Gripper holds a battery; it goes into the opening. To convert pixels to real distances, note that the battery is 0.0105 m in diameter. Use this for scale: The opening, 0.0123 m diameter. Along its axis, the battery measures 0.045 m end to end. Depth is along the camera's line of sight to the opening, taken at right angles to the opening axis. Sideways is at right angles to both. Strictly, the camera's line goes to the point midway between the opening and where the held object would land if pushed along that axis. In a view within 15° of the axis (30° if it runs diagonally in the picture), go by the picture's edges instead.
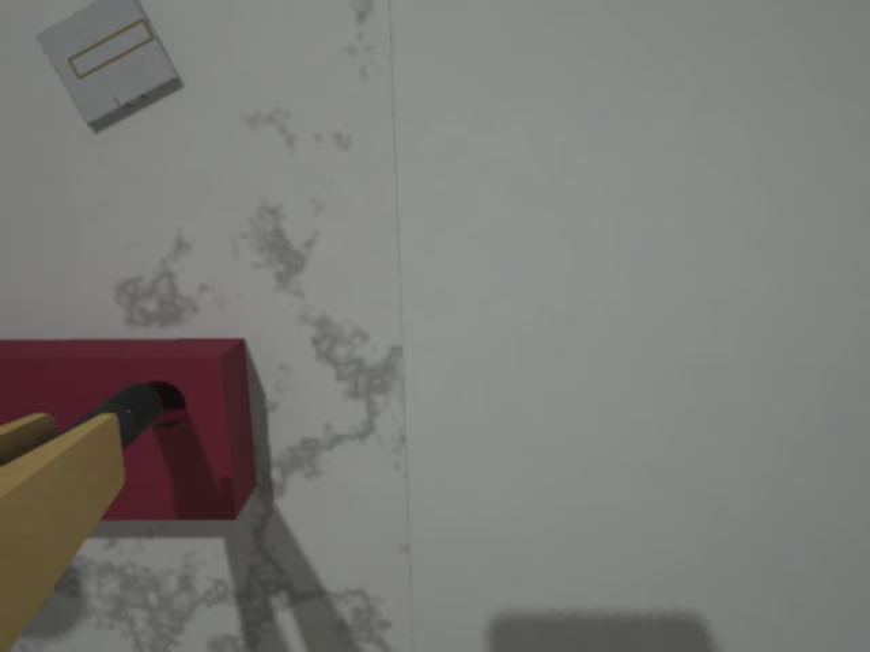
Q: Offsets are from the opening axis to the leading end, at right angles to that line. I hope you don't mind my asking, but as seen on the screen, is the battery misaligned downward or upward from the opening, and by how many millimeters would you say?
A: Upward, 3.1 mm
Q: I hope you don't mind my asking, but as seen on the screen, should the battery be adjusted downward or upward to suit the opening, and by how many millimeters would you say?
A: Downward, 3.1 mm
